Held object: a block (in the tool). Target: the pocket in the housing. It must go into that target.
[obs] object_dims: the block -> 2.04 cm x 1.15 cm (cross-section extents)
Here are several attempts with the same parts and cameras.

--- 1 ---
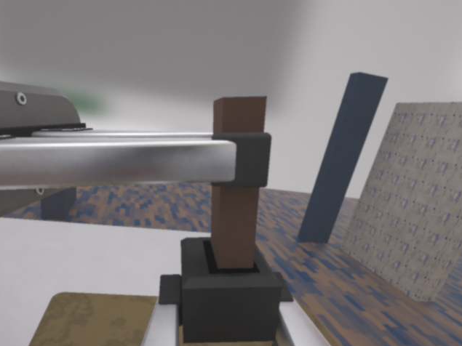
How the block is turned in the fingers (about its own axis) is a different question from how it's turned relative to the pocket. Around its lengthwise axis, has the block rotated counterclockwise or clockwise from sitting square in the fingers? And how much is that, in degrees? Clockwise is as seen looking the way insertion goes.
11° counterclockwise

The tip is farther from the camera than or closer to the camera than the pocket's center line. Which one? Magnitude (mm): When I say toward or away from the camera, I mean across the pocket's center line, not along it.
0.7 mm farther

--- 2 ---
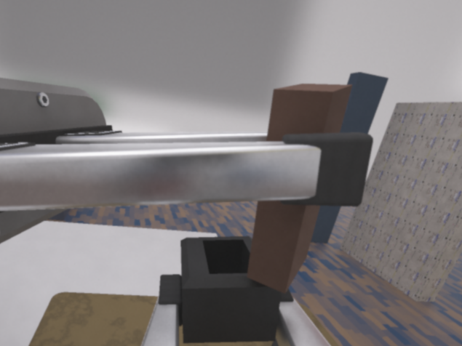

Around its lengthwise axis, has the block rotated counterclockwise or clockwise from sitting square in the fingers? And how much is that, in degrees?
23° clockwise

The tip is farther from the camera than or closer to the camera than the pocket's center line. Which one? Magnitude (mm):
8.2 mm closer

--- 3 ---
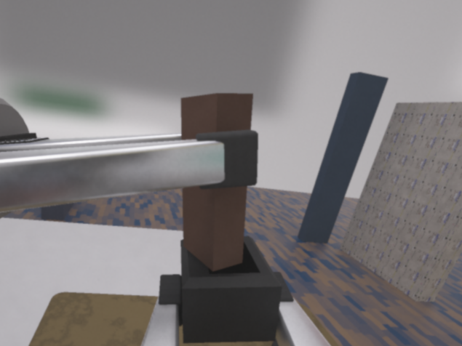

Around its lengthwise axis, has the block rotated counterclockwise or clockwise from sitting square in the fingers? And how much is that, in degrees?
26° counterclockwise

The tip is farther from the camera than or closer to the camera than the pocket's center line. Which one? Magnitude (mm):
2.0 mm closer

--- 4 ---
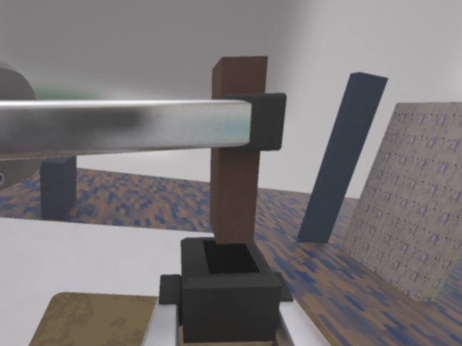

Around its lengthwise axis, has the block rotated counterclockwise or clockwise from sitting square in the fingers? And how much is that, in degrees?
0°

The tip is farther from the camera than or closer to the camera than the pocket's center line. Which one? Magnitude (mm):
0.0 mm

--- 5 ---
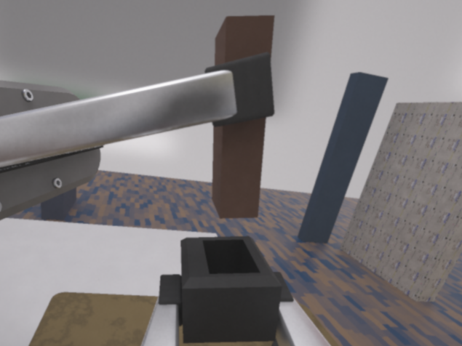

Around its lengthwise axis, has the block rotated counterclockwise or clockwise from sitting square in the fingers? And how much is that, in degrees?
15° counterclockwise

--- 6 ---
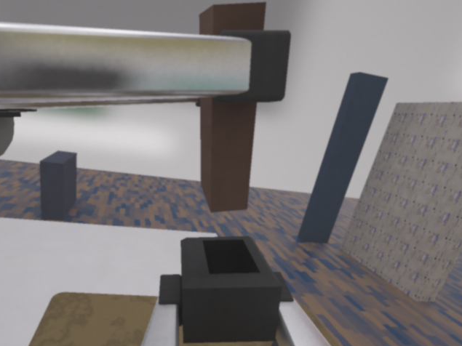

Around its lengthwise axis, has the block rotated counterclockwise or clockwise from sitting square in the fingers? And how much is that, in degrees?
0°

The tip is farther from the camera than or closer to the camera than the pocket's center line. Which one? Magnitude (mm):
2.2 mm farther

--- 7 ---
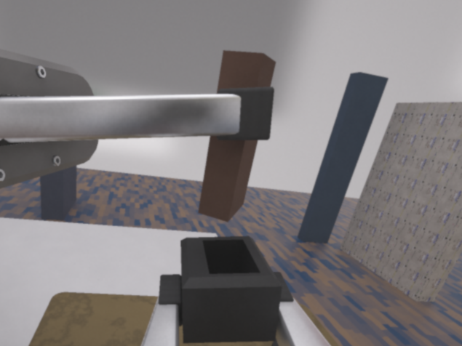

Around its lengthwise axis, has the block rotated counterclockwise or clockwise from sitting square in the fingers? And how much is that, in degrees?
13° clockwise

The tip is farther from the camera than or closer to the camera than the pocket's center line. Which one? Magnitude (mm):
13.0 mm farther

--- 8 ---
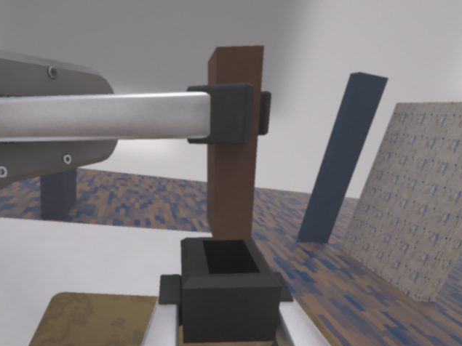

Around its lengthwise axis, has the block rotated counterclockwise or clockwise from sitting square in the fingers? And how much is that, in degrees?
25° counterclockwise

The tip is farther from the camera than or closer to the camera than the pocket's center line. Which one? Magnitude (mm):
1.7 mm closer
